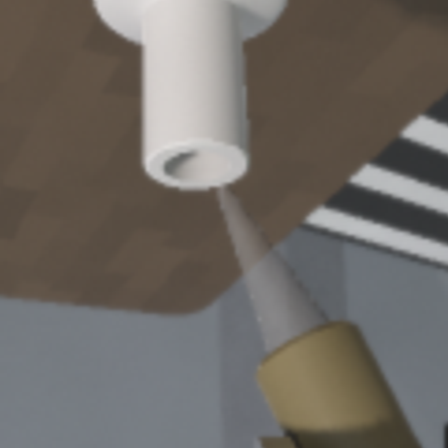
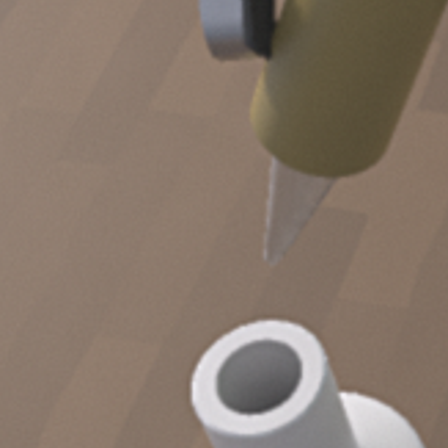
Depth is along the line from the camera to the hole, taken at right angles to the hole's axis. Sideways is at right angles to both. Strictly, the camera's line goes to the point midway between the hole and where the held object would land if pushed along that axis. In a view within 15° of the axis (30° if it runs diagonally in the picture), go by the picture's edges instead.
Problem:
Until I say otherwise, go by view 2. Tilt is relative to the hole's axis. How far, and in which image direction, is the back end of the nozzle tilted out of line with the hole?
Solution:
22° to the right
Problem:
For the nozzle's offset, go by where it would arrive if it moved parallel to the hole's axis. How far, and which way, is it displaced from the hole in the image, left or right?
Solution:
6.3 mm right
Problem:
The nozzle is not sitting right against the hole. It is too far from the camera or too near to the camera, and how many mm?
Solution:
Too far from the camera, by 8.8 mm.
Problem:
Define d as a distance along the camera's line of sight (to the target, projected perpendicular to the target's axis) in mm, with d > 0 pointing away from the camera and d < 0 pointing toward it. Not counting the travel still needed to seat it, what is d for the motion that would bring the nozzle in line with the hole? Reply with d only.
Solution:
-8.8
